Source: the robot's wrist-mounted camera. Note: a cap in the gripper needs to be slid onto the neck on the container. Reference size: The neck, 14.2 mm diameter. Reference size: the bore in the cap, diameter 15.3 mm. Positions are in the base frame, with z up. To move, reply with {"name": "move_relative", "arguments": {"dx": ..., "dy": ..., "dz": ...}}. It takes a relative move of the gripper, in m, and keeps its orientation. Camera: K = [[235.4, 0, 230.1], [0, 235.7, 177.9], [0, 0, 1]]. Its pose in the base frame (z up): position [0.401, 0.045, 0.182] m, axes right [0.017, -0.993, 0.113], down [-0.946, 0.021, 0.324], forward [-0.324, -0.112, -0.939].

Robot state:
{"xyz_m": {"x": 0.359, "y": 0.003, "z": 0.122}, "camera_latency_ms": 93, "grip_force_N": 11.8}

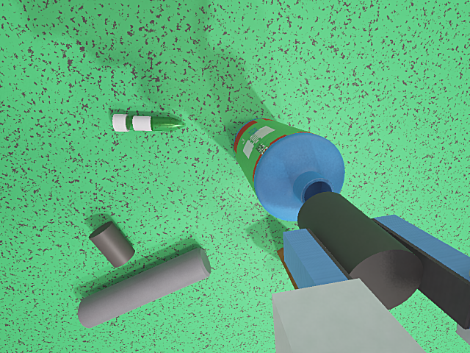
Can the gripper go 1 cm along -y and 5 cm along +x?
{"name": "move_relative", "arguments": {"dx": 0.050, "dy": -0.010, "dz": 0.000}}
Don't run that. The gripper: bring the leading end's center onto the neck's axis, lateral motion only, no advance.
{"name": "move_relative", "arguments": {"dx": 0.004, "dy": -0.002, "dz": 0.000}}
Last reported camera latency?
93 ms
